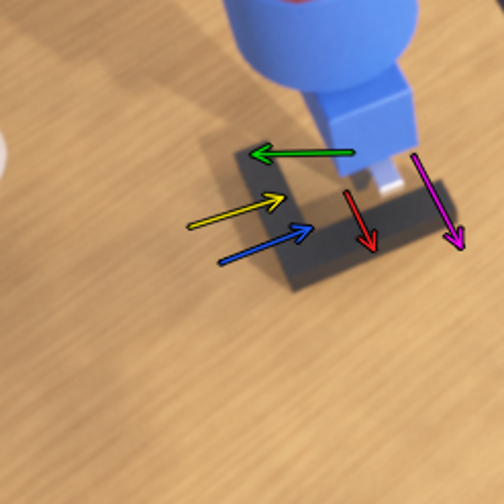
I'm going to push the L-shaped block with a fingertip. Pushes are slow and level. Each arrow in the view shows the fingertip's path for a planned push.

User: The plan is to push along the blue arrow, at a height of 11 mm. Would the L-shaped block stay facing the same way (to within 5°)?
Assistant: Yes.
